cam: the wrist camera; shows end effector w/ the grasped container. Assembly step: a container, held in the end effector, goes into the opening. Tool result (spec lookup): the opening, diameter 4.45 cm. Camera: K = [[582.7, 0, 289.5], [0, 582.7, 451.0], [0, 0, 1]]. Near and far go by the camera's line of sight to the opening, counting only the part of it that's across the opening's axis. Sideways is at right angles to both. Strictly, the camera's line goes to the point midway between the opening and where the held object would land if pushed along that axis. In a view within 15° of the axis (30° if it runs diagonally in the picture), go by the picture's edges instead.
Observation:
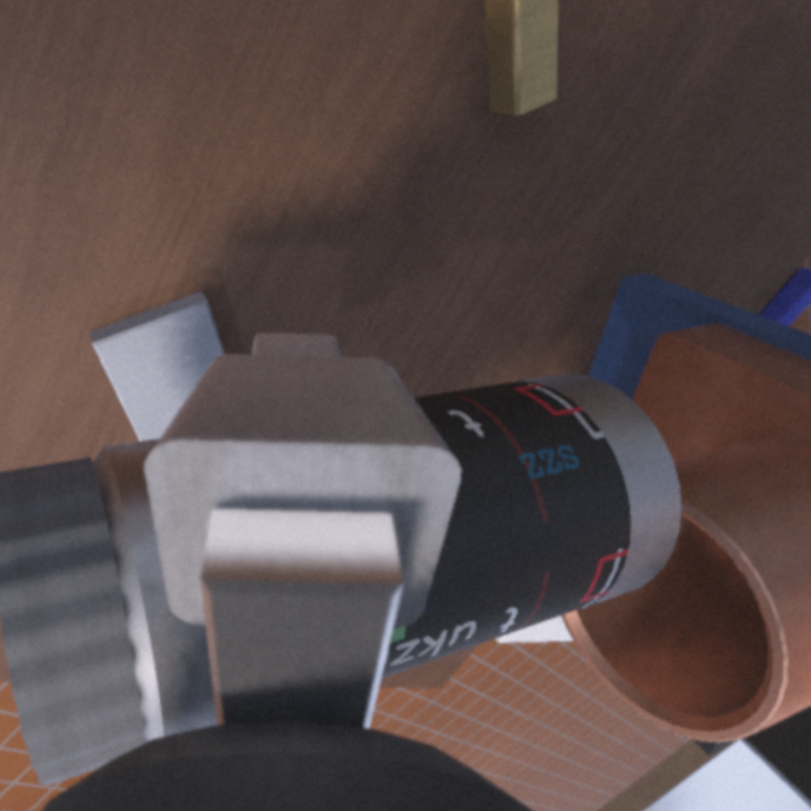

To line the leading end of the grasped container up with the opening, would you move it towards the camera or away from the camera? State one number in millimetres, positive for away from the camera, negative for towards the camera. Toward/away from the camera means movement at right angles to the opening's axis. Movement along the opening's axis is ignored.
12.1
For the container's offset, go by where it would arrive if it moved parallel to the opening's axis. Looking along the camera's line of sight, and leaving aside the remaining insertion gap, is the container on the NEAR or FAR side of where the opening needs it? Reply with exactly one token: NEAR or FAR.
NEAR
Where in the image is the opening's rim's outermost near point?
(741, 588)
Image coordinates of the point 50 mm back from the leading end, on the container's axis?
(350, 539)
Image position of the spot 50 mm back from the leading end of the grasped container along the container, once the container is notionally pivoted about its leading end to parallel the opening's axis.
(345, 547)
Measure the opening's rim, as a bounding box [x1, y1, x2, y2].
[559, 500, 759, 719]
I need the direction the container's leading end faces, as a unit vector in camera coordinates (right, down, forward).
[0.92, -0.17, 0.35]
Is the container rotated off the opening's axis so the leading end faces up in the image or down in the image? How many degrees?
Down, 1°
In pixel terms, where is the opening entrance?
(642, 606)
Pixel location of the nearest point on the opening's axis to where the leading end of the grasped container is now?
(597, 623)
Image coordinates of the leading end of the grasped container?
(579, 482)
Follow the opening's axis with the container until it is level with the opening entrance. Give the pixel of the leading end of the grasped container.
(625, 470)
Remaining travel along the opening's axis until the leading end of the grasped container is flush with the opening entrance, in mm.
11.8 mm
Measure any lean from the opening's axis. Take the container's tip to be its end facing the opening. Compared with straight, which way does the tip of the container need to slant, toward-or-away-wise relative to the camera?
Toward the camera
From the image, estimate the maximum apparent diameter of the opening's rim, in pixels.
251 px
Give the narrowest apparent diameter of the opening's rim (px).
159 px
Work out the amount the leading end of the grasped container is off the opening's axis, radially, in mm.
28.5 mm
